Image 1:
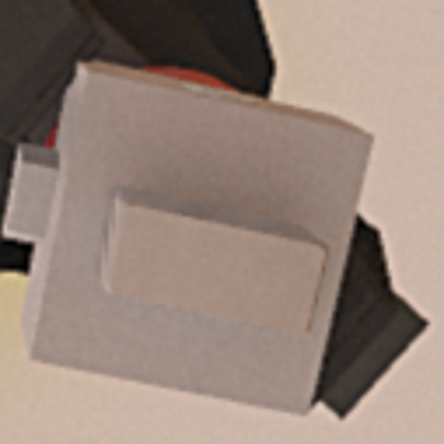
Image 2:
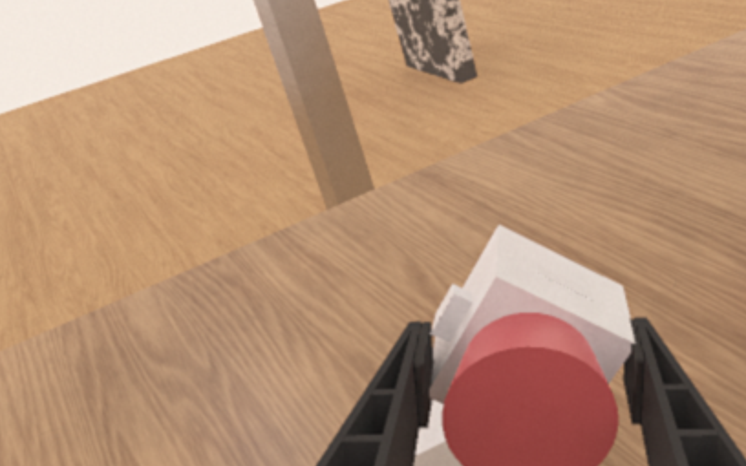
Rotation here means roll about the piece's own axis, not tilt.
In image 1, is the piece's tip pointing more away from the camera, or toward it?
Toward

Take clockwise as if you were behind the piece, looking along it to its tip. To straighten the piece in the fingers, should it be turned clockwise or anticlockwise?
Anticlockwise

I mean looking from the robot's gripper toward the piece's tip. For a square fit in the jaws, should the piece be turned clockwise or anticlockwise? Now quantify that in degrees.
Anticlockwise, 30 degrees

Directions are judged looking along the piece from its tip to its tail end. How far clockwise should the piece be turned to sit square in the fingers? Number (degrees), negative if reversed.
+30

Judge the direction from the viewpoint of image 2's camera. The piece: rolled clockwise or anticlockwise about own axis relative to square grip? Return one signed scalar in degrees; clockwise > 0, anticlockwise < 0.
+30
